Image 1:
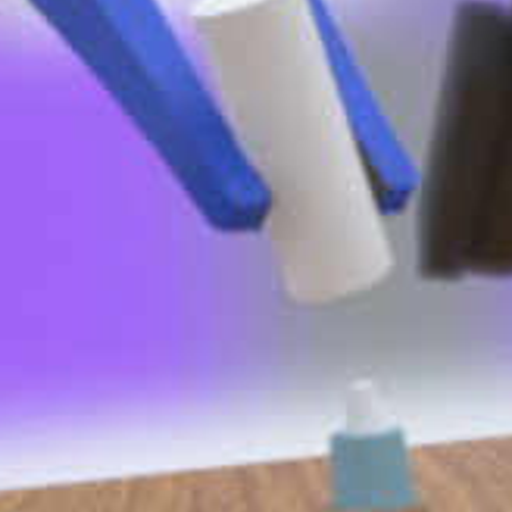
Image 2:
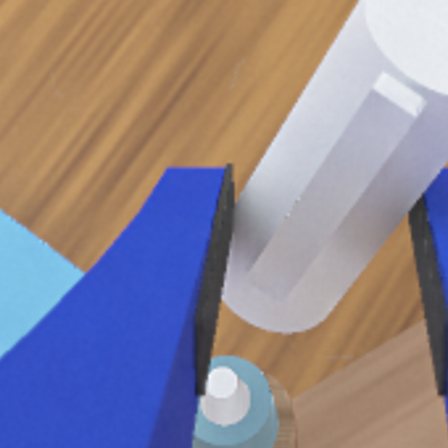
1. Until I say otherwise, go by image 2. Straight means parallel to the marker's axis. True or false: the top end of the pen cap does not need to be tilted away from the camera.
True
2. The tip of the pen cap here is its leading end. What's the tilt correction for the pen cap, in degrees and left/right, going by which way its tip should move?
23° right
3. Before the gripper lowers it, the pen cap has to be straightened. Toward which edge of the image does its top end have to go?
Left
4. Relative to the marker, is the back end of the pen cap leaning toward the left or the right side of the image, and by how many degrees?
Toward the right side, 23 degrees
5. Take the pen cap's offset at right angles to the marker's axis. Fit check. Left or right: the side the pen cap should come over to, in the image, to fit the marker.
Left
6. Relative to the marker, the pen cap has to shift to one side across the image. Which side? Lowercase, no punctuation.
left
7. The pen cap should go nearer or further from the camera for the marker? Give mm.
Nearer, 6.6 mm.
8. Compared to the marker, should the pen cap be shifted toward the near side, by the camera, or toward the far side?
Toward the near side, 6.6 mm.
